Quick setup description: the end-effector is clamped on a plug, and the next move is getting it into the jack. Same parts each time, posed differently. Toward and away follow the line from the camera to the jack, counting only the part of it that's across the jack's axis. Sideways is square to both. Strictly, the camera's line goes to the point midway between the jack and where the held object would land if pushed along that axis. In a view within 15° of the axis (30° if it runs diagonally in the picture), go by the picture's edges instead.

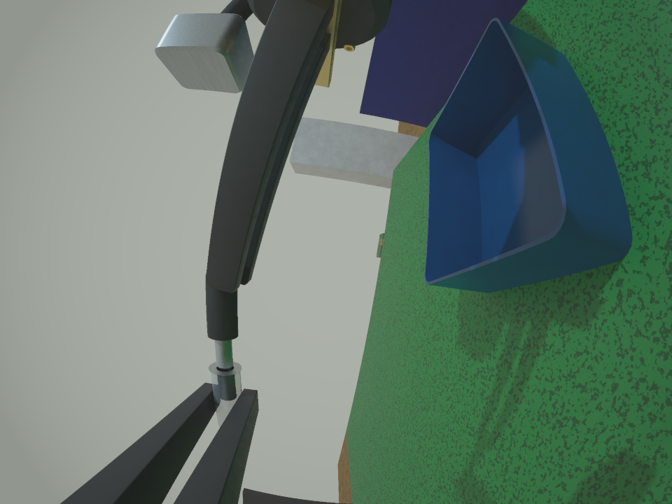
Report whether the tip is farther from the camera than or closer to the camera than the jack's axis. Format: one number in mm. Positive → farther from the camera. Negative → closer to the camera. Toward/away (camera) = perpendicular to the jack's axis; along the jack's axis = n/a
0.0
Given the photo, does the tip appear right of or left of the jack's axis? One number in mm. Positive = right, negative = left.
0.0
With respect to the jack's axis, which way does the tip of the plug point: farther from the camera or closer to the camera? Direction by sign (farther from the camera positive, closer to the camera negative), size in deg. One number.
0

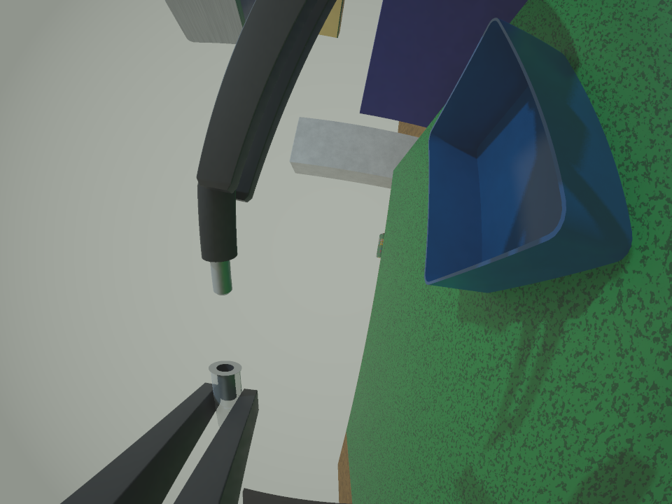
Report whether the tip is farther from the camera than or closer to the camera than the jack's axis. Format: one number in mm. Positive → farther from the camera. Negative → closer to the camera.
-5.2
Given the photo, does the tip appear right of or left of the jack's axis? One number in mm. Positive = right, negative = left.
0.5
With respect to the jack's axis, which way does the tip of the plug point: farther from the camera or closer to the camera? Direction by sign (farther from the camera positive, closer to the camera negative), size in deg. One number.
17

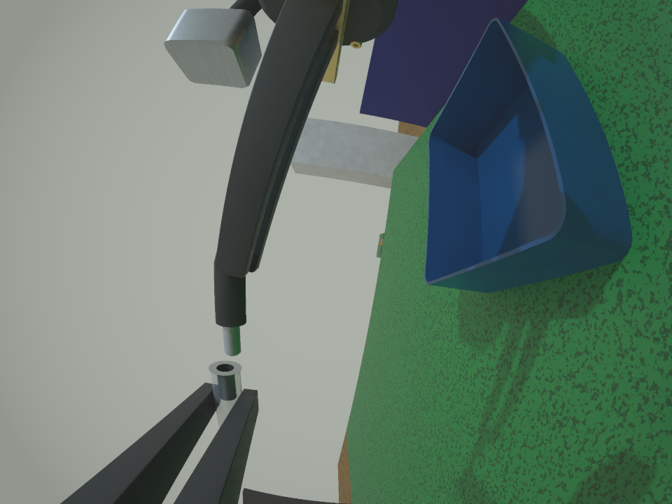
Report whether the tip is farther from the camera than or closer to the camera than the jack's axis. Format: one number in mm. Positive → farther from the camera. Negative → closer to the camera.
1.7
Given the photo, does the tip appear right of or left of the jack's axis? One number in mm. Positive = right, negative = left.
2.9
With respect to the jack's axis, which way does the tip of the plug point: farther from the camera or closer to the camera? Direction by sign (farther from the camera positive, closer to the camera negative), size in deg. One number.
2

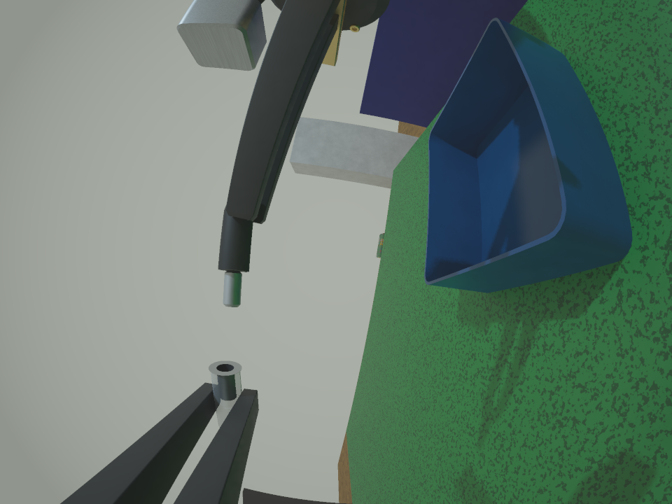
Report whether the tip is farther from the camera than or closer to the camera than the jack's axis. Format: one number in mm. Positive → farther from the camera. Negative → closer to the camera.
0.4
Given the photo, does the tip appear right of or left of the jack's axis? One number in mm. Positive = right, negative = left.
3.1
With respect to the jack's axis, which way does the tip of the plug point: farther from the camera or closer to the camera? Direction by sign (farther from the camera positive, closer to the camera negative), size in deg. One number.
-10

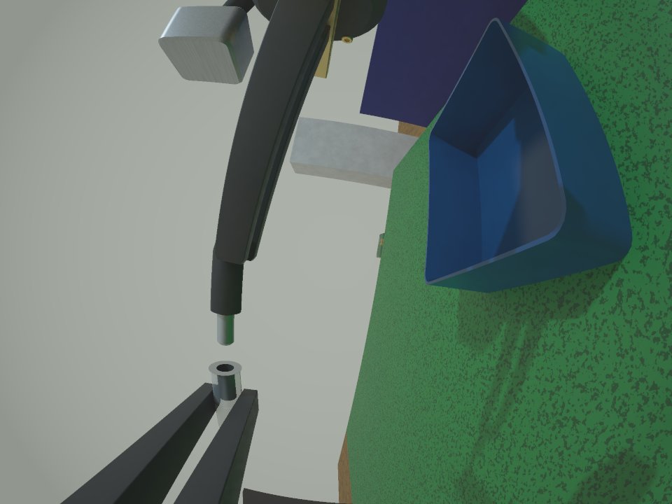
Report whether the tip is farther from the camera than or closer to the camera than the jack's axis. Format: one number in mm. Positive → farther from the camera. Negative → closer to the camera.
1.8
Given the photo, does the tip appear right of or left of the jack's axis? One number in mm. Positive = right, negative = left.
0.7

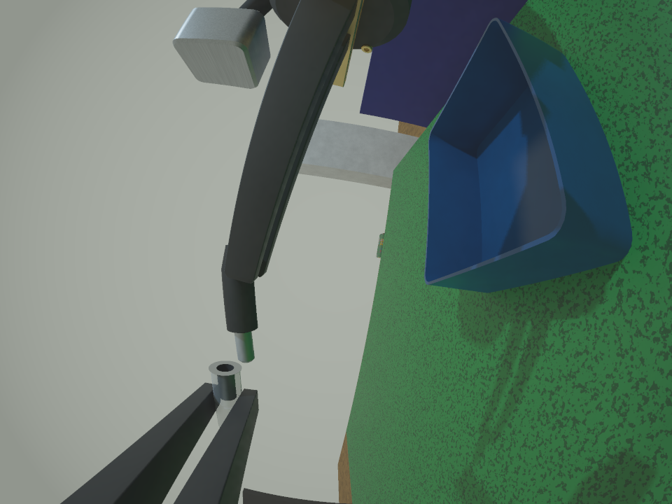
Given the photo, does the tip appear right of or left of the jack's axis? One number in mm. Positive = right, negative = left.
7.1

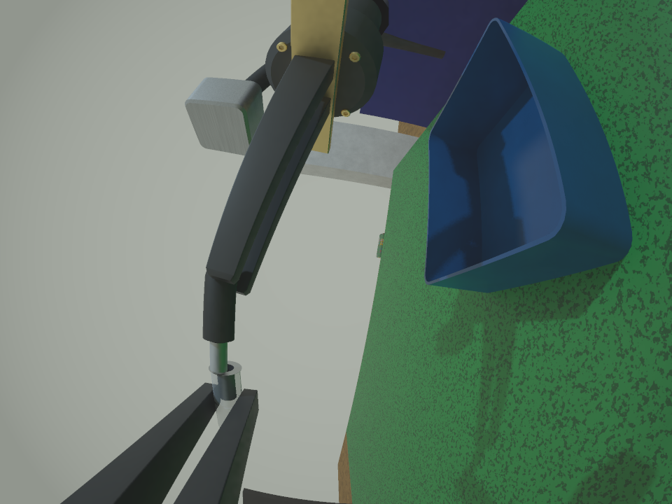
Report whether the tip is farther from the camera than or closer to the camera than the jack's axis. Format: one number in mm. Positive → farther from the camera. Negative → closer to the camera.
-3.5
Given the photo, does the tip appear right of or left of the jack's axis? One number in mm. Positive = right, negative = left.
-2.2
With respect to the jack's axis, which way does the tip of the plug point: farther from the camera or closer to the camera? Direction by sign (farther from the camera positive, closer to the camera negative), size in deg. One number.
-5

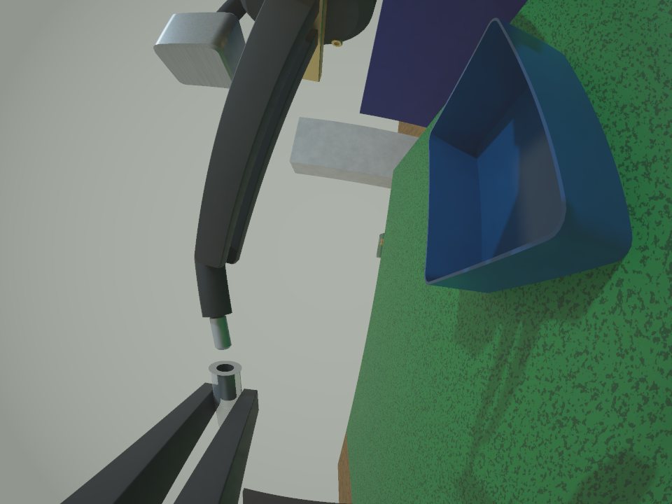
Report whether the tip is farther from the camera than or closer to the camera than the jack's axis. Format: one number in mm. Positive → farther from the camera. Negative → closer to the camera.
1.2
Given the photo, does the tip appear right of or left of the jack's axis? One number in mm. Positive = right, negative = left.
0.1
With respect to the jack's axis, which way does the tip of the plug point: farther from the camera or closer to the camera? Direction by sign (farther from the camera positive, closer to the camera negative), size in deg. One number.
-9
